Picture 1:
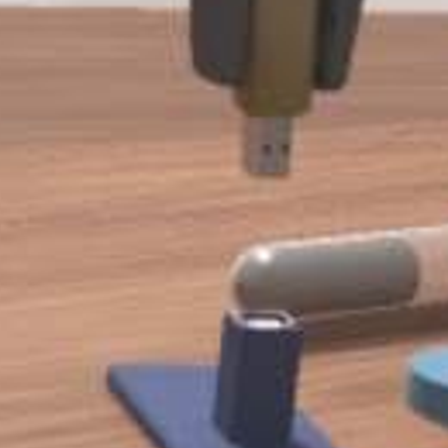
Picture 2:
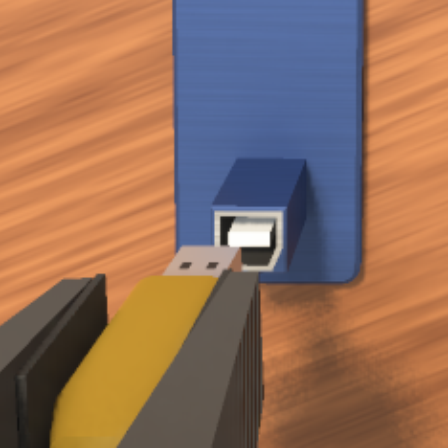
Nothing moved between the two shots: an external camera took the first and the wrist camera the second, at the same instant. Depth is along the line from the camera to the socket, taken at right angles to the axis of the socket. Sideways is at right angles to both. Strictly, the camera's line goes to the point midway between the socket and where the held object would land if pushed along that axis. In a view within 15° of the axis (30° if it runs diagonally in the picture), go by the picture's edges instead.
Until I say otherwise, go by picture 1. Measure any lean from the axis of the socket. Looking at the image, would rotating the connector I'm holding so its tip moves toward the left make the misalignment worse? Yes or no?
No
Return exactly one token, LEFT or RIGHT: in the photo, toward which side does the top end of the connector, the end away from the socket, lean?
LEFT
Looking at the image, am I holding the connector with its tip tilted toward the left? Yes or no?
No
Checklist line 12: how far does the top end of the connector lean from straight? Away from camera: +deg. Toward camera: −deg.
-5°
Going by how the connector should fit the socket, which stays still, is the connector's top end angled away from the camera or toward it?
The top end is angled 5 degrees toward the camera.
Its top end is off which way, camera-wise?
Toward the camera.
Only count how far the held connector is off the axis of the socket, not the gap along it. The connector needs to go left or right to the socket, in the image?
Right
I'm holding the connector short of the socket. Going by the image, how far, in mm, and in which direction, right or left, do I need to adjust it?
2.3 mm, right
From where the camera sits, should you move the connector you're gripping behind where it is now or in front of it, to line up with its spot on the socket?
In front
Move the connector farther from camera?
No
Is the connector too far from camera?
Yes
